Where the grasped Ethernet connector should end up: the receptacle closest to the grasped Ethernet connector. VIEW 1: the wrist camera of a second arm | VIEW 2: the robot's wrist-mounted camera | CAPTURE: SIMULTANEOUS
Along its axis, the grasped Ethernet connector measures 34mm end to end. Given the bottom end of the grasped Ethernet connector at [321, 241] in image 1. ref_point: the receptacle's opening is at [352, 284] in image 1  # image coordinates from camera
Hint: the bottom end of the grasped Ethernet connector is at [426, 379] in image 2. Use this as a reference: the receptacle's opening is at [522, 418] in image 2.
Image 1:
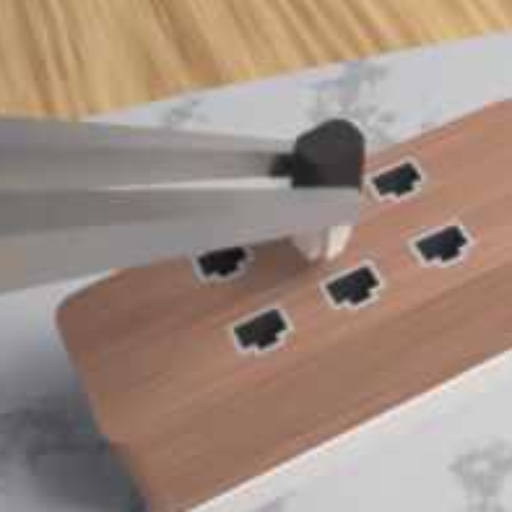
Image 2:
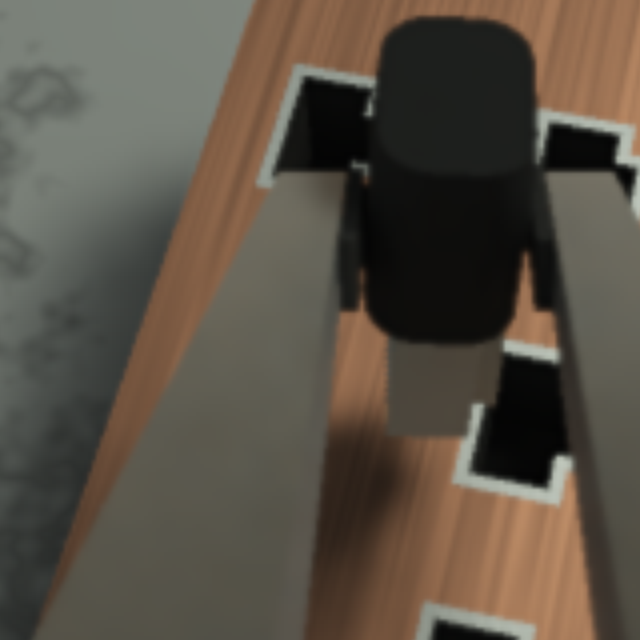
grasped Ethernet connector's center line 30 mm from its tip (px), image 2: [453, 131]
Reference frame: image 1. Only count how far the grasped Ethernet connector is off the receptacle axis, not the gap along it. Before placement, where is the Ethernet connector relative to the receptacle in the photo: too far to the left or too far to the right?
It's too far to the left.
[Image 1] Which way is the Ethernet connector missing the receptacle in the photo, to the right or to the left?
It's missing it to the left.
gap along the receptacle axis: 11.2 mm
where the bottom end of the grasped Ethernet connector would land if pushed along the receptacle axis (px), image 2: [427, 435]
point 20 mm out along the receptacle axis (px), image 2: [531, 312]
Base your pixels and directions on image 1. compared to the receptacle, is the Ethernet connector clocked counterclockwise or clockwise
counterclockwise
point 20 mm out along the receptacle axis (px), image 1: [343, 235]
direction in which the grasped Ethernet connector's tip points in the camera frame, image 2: [-0.07, 0.68, 0.73]
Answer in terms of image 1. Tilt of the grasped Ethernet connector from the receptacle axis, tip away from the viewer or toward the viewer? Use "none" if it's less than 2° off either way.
none
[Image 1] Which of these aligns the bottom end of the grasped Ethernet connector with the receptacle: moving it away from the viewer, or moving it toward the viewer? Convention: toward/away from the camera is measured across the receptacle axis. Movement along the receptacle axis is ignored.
toward
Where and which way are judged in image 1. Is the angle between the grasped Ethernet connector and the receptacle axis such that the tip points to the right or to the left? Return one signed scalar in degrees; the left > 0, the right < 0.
10
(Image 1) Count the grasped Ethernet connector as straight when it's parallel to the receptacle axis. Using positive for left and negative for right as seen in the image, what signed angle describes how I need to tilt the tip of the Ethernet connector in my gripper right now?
-10°
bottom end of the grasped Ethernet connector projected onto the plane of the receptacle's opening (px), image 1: [326, 268]
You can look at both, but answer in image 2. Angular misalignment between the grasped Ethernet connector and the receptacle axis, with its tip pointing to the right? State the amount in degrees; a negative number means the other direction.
-3
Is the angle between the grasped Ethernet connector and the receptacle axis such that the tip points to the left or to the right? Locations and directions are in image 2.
left
